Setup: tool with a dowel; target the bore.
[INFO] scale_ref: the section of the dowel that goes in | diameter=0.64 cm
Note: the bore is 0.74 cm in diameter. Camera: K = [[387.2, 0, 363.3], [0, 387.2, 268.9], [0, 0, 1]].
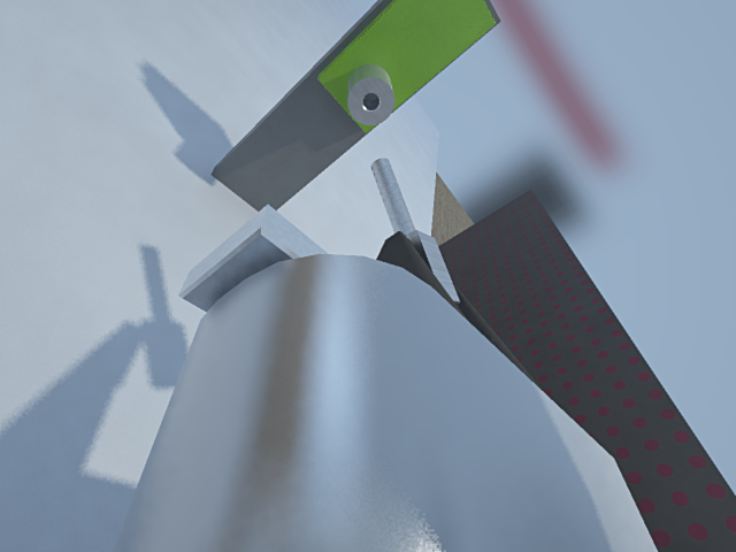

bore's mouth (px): [371, 102]
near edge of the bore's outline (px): [370, 93]
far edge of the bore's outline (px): [372, 110]
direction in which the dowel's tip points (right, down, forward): [-0.28, -0.90, 0.34]
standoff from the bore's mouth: 56.2 mm
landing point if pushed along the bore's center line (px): [372, 101]
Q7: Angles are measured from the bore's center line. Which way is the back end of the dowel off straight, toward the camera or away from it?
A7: Away from the camera, by 28°.
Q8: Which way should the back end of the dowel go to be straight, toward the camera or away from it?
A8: Toward the camera, by 28°.
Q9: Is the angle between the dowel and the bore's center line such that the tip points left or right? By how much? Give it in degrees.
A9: left, 11°
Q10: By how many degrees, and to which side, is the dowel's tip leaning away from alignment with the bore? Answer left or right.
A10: 11 degrees, left
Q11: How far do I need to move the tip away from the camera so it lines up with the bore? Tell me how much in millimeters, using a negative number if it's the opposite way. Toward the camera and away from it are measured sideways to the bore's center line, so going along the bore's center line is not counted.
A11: +0.2
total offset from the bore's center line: 0.4 mm
